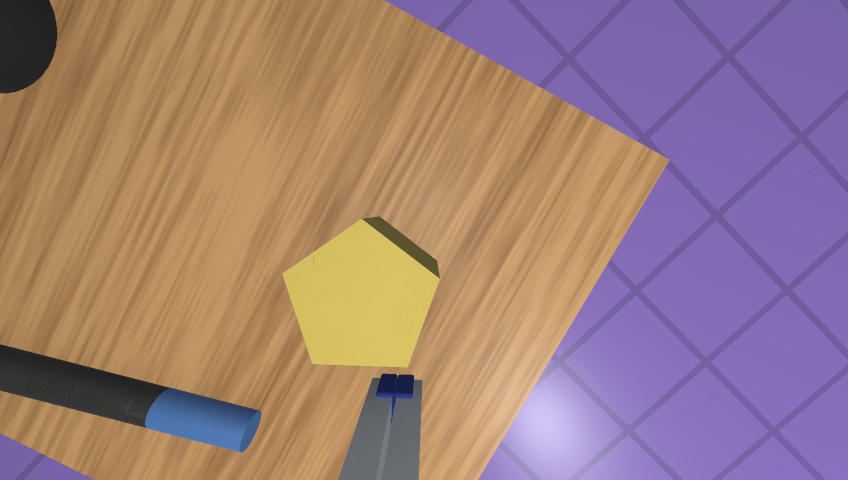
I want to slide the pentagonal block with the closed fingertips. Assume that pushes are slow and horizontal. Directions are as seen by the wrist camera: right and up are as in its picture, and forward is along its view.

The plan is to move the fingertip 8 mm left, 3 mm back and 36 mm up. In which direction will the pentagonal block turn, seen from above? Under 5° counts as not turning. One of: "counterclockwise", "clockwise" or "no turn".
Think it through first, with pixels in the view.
The push goes from (397, 398) to (375, 308).
In the view, it goes mostly up.
The center of mass is at (370, 287).
The push's line passes through the center of mass.
Pushing up, through the center of mass, slides it with almost no turn.
Answer: no turn

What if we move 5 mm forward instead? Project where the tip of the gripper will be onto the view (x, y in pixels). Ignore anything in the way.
(398, 393)

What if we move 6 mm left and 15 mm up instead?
(382, 360)

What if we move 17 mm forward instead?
(400, 380)

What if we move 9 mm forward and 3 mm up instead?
(398, 380)

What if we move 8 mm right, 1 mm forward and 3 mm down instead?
(417, 404)
